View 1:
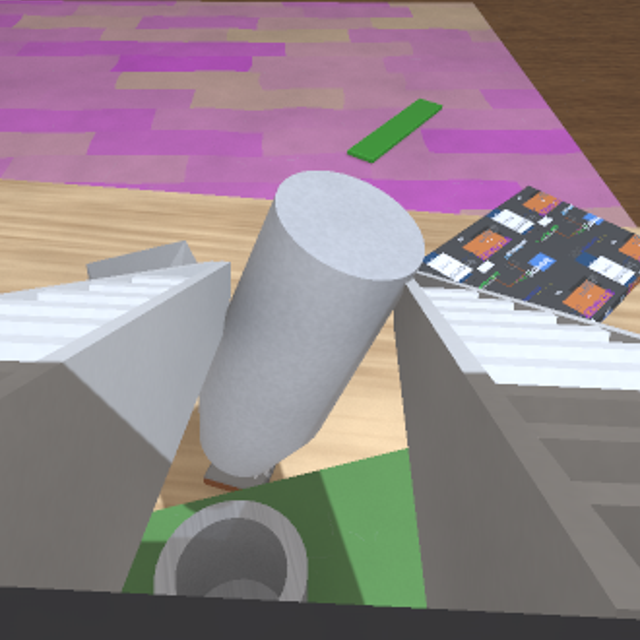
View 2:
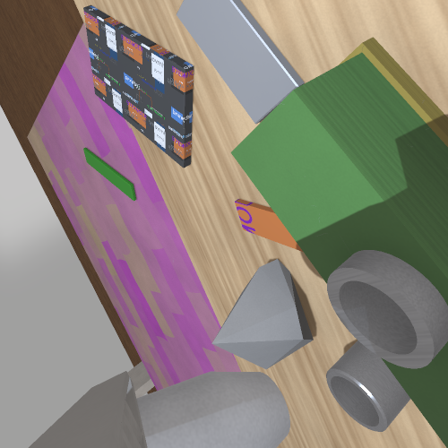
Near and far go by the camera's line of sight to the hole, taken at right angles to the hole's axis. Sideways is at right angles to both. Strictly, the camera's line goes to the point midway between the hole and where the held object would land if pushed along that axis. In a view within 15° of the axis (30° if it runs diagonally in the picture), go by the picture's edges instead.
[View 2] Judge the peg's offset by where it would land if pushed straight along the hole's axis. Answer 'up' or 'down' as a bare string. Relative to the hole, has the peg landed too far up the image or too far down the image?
up
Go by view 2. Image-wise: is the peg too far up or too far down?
Too far up
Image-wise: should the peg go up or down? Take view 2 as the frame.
Down
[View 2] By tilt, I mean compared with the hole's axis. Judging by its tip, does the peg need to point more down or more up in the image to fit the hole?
up
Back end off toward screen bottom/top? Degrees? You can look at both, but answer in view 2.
Toward screen top, 15°
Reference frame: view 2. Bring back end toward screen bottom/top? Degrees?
Toward screen bottom, 15°
